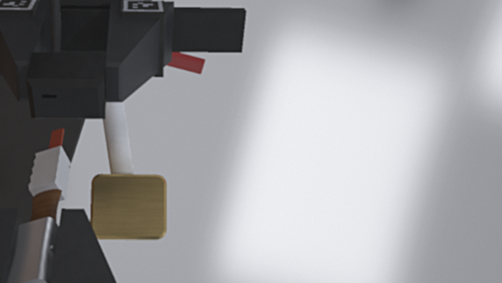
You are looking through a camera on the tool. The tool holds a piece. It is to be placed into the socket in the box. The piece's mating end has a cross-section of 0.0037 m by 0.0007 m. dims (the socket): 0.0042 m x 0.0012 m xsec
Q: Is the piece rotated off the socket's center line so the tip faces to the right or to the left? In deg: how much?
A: right, 1°
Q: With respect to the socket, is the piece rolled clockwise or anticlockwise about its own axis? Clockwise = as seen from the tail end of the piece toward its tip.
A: anticlockwise
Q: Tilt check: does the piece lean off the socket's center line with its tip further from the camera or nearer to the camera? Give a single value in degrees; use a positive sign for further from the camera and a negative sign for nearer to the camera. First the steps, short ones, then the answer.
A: If it were straight, the piece would be seen about 43° from end-on
It's seen about 35° from end-on
Its tail end leans 43 - 35 = 8° nearer to the camera, so its tip points further from the camera
Answer: 8
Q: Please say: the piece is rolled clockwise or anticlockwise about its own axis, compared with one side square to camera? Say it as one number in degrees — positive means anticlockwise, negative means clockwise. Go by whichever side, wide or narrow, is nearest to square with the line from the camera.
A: 32
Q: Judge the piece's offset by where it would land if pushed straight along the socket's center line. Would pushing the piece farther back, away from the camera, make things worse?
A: Yes
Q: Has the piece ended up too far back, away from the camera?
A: Yes
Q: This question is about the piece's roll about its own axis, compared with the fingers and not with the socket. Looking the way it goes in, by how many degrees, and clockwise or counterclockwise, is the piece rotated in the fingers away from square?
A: It's rotated 21° counterclockwise away from square.
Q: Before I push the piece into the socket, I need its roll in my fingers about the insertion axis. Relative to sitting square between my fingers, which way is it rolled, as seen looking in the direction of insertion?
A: Counterclockwise
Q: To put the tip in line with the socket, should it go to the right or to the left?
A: left
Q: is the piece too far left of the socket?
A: no
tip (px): (58, 130)
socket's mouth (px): (49, 96)
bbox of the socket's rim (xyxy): [42, 95, 56, 98]
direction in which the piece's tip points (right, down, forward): [-0.02, -0.56, 0.83]
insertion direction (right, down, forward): [-0.01, -0.66, 0.75]
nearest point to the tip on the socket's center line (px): (45, 120)
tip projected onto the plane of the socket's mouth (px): (61, 106)
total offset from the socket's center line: 5.3 mm
